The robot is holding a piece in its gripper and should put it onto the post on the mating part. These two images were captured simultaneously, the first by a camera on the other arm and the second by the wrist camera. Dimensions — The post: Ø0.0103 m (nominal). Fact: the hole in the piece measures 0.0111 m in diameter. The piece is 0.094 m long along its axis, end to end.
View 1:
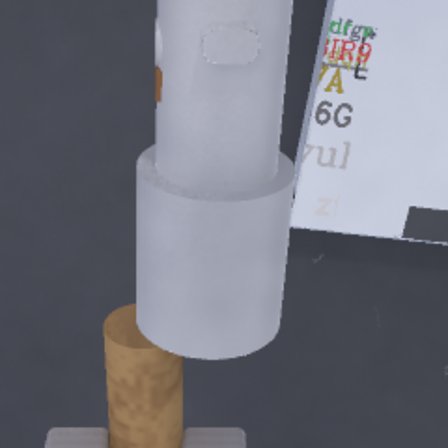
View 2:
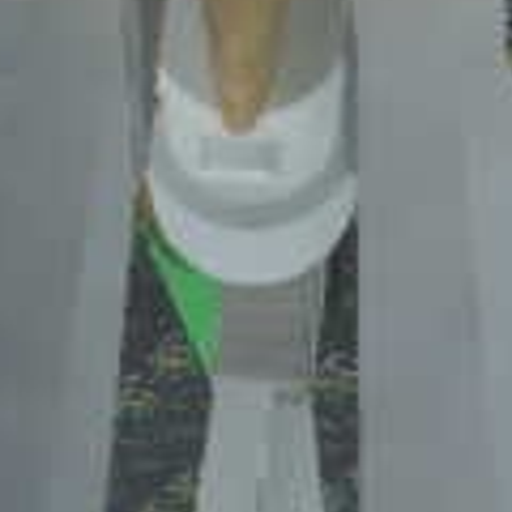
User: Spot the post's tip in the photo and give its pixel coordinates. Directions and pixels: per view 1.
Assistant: (143, 325)

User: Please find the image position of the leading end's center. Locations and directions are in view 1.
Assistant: (207, 320)

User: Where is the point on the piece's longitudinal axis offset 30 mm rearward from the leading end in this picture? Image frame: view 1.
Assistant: (221, 78)

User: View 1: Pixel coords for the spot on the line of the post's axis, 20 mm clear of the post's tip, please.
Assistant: (139, 185)

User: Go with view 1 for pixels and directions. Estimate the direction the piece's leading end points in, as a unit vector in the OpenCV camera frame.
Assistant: [-0.04, 0.80, 0.60]

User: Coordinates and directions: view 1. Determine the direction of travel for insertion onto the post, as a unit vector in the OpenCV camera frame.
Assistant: [-0.01, 0.78, 0.63]

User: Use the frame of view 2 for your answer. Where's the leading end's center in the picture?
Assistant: (254, 180)

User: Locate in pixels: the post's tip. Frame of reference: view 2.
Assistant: (172, 122)

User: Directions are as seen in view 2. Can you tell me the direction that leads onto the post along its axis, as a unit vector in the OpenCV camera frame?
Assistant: [-0.01, 0.42, 0.91]

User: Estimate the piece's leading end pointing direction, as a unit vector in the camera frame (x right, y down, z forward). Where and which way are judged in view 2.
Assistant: [-0.05, 0.45, 0.89]

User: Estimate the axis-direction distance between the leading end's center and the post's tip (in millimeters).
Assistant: 4.5 mm

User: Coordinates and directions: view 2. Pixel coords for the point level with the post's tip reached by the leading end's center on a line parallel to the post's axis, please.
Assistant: (256, 191)

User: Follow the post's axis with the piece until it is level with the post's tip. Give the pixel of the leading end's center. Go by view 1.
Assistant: (207, 349)

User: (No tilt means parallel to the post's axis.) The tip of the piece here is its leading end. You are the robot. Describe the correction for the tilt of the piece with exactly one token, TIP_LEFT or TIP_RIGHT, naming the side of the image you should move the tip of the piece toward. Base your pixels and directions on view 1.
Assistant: TIP_RIGHT

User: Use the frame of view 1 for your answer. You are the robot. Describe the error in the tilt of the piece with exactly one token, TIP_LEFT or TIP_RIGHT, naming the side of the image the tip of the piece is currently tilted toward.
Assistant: TIP_LEFT

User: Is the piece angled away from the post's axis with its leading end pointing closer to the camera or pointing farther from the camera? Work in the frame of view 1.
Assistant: closer

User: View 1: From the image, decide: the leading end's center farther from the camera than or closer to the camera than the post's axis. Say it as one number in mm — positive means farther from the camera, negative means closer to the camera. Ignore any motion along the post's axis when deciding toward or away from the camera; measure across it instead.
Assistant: -5.4

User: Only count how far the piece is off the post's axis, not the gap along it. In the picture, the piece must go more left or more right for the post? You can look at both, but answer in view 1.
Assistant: More left

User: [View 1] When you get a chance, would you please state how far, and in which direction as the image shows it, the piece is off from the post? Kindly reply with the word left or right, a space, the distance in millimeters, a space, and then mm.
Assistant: right 8.2 mm
